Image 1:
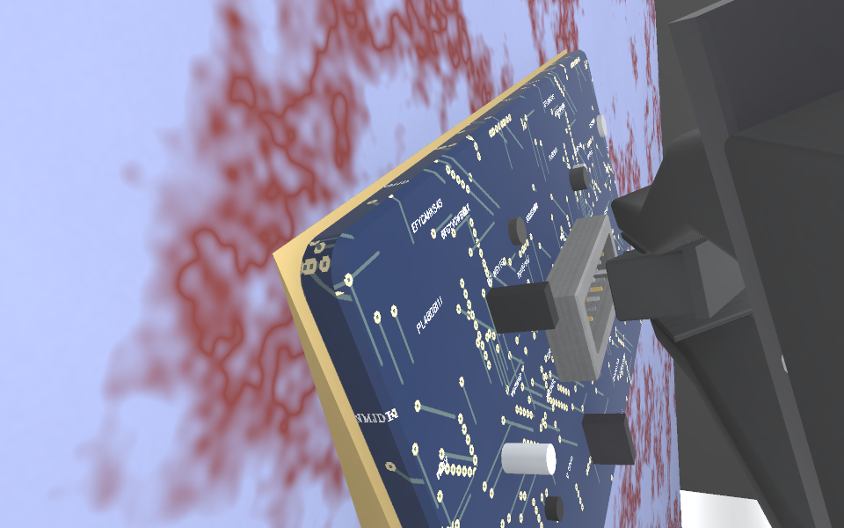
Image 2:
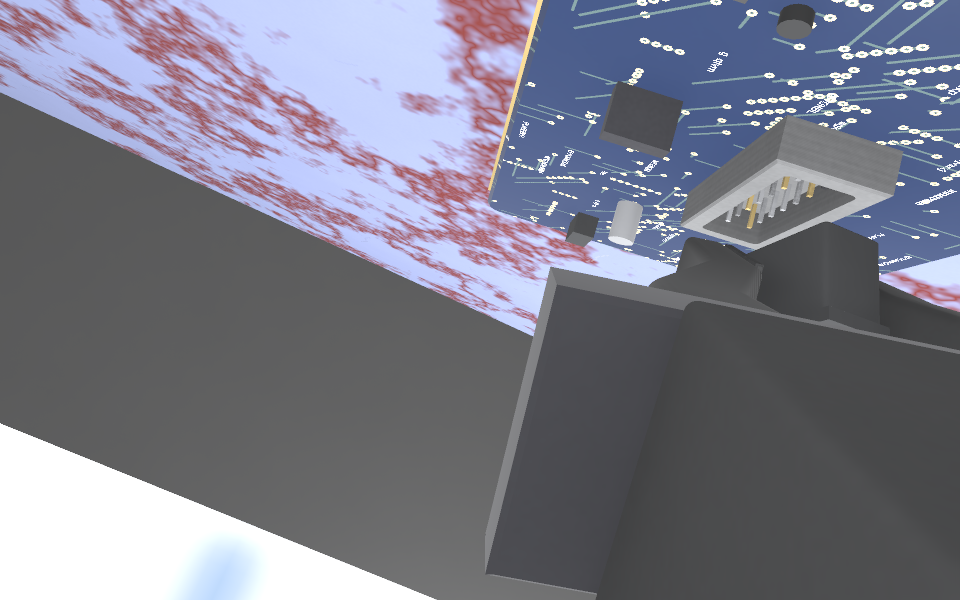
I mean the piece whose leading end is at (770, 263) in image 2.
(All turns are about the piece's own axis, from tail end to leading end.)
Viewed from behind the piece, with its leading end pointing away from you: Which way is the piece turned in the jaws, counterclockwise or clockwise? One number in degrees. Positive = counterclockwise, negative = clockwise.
-17
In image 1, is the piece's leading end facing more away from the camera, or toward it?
away
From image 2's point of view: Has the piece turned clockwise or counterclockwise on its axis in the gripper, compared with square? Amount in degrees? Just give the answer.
17° clockwise
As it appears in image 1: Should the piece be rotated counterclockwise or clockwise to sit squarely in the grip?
counterclockwise
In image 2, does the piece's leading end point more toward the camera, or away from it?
away
